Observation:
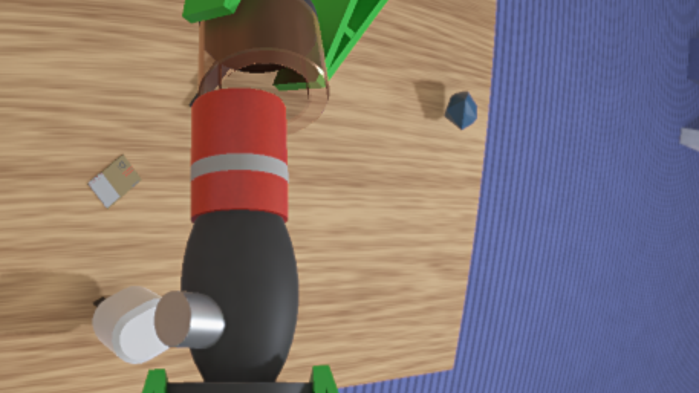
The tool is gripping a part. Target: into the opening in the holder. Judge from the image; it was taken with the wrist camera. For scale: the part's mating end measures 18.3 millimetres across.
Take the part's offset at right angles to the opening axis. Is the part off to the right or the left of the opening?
It's off to the left.

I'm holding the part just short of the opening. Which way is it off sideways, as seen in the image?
Left.

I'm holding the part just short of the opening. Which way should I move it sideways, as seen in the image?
Right.

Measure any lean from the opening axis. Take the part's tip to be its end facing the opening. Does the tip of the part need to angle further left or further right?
Further left

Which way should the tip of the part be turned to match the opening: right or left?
Left

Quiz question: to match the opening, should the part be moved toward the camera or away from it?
Away from it

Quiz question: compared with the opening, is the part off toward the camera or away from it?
Toward it

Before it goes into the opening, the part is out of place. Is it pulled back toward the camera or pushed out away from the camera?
Pulled back

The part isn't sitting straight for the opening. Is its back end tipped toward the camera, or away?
Away

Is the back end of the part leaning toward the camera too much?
No

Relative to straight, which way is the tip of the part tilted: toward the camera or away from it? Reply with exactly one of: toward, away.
toward
